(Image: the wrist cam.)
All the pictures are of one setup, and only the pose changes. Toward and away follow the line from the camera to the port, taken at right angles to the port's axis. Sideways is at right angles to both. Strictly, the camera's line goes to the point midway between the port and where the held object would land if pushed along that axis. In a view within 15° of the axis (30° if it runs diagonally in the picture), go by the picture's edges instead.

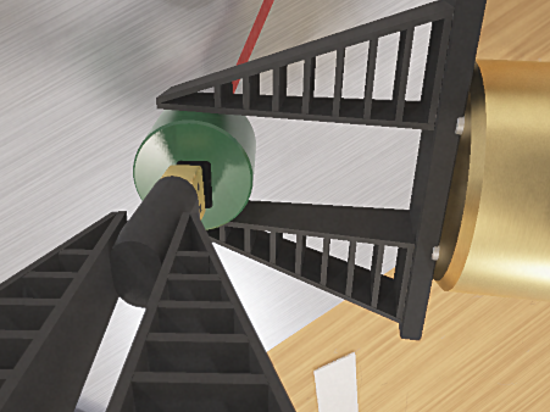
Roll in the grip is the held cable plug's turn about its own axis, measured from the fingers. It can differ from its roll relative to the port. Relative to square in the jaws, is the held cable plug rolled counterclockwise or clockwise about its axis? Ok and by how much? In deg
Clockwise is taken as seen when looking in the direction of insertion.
2.2° counterclockwise
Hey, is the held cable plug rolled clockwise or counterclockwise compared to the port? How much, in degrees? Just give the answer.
2.3° counterclockwise
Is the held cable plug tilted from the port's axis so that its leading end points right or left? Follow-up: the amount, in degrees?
5.0° right
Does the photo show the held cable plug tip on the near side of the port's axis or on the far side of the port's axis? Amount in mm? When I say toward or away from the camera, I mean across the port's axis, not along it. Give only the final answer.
1 mm to the near side

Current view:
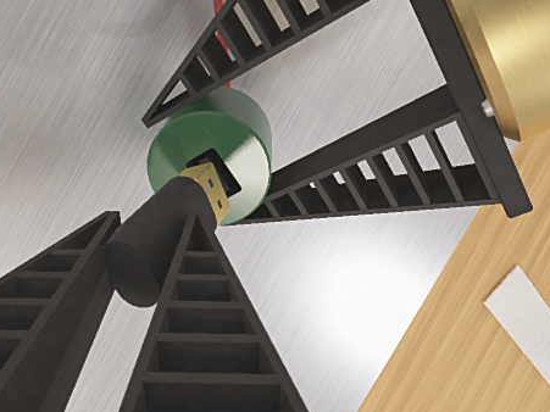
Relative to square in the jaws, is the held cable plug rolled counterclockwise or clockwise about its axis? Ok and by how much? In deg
21.1° counterclockwise
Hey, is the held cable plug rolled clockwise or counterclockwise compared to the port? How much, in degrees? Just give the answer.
11.1° clockwise
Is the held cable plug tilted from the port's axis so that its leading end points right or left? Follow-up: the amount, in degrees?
14.6° right
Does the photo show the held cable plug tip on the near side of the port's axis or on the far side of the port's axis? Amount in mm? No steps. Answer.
2 mm to the far side
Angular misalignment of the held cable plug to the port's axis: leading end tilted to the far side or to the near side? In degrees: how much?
5.1° to the near side

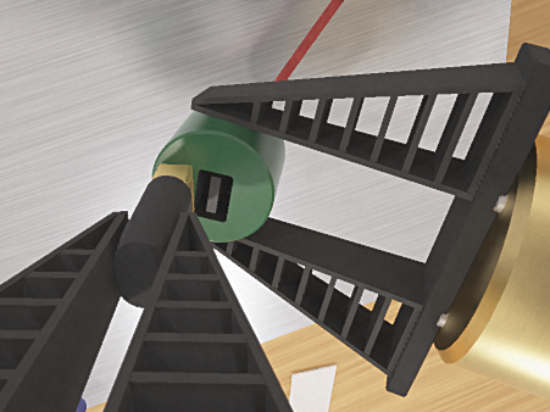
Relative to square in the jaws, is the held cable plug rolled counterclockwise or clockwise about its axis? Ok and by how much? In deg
1.0° clockwise
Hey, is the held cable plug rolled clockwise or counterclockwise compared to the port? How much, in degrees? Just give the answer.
9.6° counterclockwise
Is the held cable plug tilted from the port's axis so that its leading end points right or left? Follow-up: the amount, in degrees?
5.1° left
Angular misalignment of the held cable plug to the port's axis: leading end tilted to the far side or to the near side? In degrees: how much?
5.6° to the far side

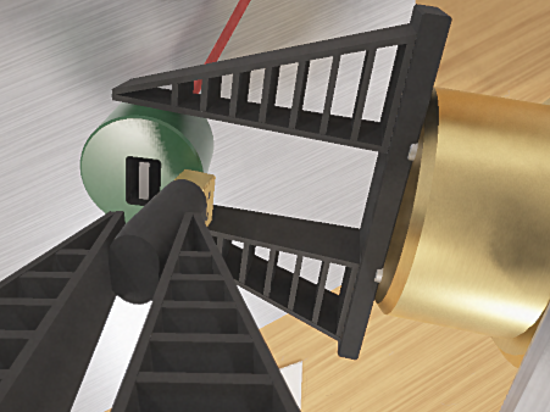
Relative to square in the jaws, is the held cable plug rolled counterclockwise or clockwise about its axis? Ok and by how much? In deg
7.2° clockwise
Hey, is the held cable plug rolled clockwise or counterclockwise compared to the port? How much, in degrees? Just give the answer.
0.2° clockwise
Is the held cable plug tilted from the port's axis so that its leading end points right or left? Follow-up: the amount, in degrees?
11.0° right

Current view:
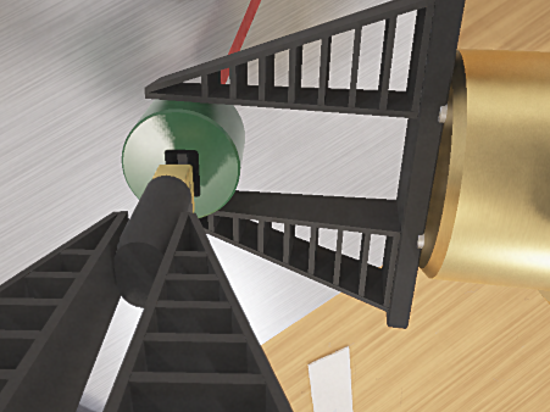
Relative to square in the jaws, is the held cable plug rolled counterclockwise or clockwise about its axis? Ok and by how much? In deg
0.0°
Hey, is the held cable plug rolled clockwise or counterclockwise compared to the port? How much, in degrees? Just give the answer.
0.0°
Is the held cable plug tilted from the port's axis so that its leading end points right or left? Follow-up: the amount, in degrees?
0.0°
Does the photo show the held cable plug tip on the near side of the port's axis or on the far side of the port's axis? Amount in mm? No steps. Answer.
0 mm
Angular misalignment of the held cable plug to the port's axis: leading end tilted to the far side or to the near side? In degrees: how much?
0.0°

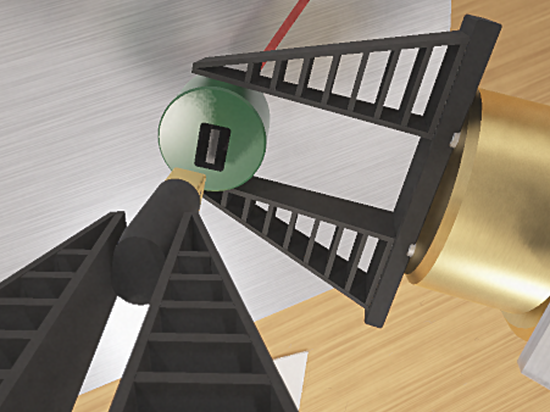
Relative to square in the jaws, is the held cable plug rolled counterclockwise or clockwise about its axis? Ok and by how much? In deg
12.0° clockwise
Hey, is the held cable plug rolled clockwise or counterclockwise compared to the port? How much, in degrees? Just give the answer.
0.4° clockwise
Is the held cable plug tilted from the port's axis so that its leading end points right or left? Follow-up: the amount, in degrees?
3.1° right
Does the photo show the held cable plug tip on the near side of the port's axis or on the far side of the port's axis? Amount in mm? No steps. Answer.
5 mm to the far side
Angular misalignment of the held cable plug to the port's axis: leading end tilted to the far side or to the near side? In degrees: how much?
0.8° to the far side

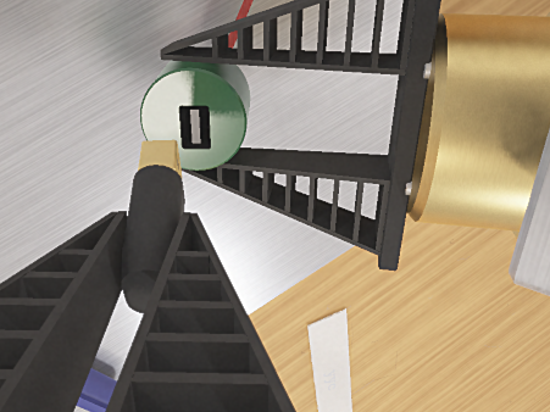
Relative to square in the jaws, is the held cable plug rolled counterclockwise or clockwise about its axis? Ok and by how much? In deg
0.8° clockwise
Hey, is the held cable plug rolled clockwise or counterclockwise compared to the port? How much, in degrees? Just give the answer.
0.0°
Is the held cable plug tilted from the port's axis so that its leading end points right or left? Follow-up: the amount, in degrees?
12.1° left
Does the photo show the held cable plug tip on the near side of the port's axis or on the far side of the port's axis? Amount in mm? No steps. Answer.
1 mm to the near side
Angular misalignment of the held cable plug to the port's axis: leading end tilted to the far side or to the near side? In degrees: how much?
13.5° to the near side
